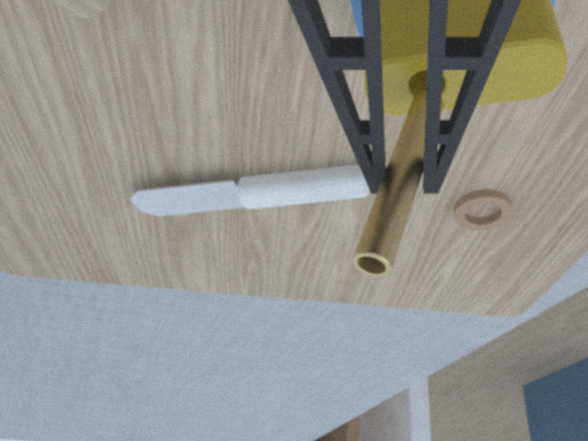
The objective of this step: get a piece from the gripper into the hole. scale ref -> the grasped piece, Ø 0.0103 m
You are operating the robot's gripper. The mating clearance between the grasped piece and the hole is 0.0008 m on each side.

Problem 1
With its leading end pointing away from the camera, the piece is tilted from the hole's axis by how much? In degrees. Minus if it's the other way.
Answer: 5

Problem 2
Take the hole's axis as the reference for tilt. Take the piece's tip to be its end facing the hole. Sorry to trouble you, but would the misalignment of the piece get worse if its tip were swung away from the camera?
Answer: Yes

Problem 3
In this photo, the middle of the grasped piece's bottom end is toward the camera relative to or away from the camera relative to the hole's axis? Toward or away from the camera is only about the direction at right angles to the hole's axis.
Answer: Away

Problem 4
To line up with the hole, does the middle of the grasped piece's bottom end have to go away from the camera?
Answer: No

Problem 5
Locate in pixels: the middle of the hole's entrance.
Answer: (427,85)

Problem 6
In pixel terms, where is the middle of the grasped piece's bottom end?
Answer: (428,103)

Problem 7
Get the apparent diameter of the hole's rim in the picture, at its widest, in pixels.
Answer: 37 px

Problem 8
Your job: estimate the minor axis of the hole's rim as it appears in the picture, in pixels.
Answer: 28 px

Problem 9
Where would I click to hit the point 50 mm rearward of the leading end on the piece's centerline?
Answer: (386,221)

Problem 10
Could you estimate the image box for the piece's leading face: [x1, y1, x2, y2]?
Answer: [412, 90, 444, 116]

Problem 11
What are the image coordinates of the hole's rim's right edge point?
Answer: (445,84)

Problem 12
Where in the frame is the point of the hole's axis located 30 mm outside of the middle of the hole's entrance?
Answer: (432,156)

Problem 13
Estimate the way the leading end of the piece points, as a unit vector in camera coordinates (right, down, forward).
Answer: [0.25, -0.77, 0.59]

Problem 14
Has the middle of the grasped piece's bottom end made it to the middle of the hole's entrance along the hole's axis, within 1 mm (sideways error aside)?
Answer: No

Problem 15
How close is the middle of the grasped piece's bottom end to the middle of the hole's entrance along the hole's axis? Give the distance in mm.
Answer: 5 mm
